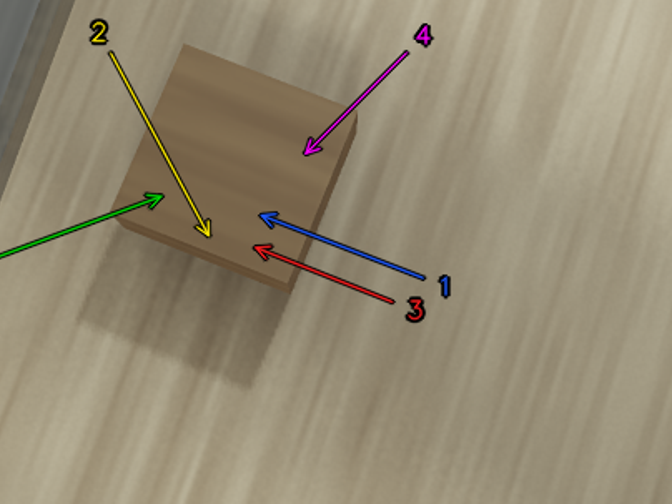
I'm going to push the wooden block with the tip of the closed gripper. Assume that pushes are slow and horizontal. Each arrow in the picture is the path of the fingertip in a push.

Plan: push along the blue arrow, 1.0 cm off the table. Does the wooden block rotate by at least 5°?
Yes.
